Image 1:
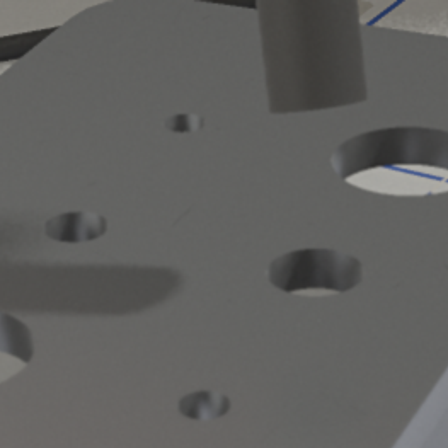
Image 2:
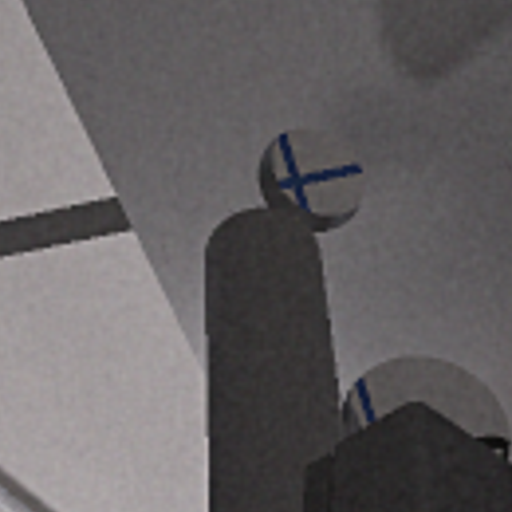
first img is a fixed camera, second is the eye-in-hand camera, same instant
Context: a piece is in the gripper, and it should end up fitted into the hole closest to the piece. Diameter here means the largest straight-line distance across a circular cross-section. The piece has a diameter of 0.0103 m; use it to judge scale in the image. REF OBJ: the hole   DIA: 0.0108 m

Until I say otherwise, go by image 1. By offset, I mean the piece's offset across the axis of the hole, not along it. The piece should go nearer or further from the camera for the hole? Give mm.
Nearer, 1.2 mm.
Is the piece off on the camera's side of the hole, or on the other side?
the other side
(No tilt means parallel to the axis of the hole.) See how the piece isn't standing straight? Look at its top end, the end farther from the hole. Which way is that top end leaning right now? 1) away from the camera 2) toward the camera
1
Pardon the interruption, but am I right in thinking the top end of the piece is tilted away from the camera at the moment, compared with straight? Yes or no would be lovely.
Yes
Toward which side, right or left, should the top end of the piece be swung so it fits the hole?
right
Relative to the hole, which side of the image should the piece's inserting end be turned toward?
Left
